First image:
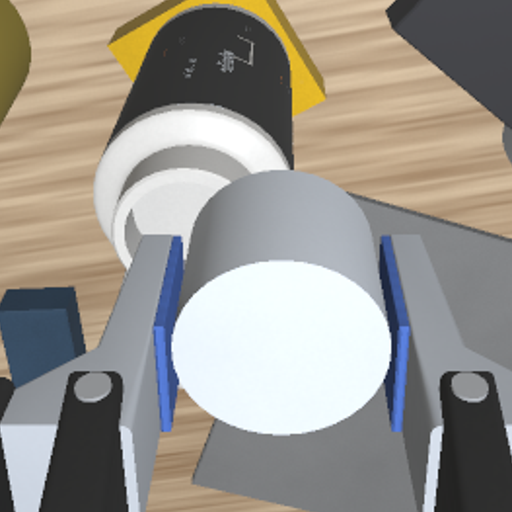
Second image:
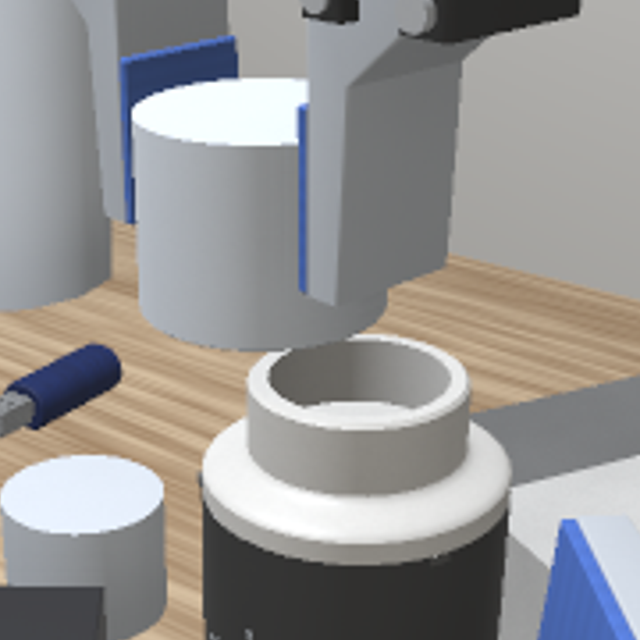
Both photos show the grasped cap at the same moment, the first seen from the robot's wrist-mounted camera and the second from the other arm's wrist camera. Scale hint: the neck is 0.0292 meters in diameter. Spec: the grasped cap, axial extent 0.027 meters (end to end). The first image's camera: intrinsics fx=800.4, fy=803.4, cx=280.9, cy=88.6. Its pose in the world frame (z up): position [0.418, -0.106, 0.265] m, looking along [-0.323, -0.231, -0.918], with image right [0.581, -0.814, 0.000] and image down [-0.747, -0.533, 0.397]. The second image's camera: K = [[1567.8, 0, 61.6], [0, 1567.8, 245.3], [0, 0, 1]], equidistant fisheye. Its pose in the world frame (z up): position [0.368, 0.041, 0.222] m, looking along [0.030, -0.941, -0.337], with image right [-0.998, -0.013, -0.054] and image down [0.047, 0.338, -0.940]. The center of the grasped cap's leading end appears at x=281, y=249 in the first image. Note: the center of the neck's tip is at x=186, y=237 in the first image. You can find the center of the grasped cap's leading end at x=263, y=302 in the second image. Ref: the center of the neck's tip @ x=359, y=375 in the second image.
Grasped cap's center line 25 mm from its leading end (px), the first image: x=281, y=342
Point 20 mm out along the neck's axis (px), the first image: x=174, y=304
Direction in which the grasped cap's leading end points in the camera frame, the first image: [0.00, -0.40, 0.92]
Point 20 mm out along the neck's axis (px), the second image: x=361, y=229
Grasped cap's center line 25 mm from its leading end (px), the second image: x=260, y=125
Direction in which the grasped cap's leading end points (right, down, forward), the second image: [0.05, 0.94, 0.34]
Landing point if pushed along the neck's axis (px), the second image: x=263, y=336
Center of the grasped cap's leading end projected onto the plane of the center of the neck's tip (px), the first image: x=281, y=233
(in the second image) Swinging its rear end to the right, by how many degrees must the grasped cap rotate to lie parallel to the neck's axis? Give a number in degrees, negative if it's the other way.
0
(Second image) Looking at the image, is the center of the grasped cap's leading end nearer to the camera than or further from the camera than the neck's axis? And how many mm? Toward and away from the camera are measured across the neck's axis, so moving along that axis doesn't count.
Further, 12.7 mm
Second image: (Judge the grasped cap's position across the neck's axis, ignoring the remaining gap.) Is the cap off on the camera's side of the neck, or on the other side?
the other side
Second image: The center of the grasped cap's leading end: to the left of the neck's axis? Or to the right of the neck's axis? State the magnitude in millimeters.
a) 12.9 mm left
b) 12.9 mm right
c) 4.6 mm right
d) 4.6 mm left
a
